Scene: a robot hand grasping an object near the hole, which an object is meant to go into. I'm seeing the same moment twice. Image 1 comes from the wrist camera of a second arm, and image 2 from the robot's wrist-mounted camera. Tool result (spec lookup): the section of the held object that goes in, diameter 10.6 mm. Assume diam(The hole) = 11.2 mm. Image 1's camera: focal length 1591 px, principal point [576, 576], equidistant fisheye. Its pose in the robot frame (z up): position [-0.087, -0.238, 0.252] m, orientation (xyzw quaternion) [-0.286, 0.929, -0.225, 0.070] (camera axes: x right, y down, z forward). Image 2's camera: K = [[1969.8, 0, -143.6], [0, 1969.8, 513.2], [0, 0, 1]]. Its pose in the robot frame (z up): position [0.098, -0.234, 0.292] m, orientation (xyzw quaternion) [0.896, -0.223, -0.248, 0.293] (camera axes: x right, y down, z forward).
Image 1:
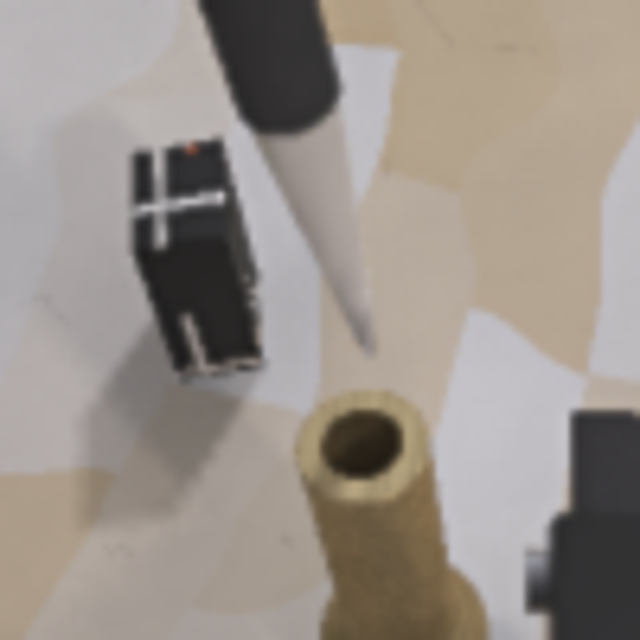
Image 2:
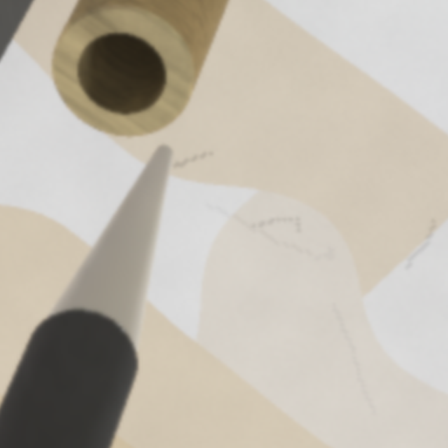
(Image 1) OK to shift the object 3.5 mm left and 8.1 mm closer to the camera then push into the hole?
No. Swing the object's back end 4 degrees right, pivoting on its tip. Then make that move, and slide it straight in.
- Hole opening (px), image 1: [362, 444]
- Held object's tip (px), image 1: [370, 350]
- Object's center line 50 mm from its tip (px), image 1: [283, 78]
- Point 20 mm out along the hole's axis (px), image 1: [343, 355]
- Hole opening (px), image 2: [121, 74]
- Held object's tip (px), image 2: [164, 152]
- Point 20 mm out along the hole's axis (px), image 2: [83, 156]
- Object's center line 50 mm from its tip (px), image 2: [76, 372]
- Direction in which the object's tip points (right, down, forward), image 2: [0.29, -0.58, 0.76]
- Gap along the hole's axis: 8.9 mm
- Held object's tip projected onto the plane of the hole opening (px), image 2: [178, 116]
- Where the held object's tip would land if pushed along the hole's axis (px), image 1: [378, 388]
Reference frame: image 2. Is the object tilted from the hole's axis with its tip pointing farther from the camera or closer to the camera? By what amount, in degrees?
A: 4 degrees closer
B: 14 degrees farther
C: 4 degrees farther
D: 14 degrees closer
C
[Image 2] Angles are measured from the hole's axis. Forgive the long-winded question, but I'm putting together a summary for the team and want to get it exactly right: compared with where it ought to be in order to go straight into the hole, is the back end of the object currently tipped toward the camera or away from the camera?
Toward
